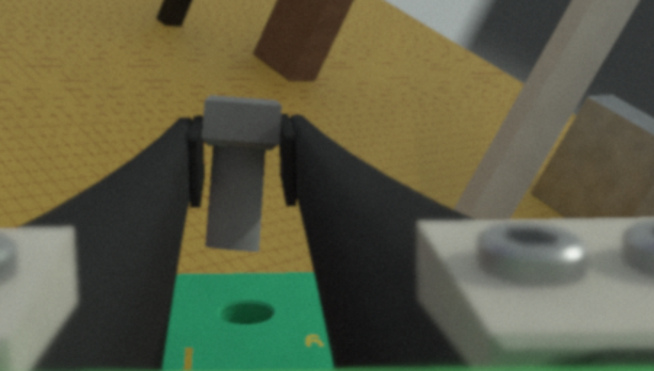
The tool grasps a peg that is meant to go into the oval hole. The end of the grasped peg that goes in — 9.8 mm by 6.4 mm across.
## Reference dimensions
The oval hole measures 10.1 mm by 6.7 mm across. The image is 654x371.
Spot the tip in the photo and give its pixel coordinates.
(232, 248)
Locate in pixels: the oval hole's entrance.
(245, 311)
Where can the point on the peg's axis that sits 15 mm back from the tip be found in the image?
(238, 164)
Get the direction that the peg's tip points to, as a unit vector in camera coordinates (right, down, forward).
[-0.08, 0.98, -0.16]
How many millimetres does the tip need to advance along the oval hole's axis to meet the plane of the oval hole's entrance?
15 mm
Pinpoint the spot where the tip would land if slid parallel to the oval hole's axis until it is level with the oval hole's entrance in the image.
(234, 321)
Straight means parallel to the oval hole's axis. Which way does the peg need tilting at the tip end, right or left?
Right
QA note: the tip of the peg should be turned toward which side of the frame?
Right
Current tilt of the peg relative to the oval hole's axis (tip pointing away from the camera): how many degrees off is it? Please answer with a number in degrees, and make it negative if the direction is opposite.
-27
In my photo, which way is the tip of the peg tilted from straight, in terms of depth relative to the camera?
Toward the camera
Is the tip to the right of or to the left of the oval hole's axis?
left
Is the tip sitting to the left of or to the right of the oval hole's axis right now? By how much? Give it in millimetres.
2 mm left
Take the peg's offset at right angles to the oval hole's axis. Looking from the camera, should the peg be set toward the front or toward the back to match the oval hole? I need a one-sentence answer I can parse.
It should be set toward the back.
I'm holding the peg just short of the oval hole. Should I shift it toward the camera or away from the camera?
I should shift it away from the camera.
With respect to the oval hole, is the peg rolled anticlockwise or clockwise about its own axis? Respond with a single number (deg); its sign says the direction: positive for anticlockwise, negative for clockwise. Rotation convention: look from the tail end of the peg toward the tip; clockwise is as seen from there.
0
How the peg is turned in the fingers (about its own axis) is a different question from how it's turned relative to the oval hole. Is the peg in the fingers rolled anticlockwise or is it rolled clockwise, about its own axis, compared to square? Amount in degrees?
1 deg anticlockwise
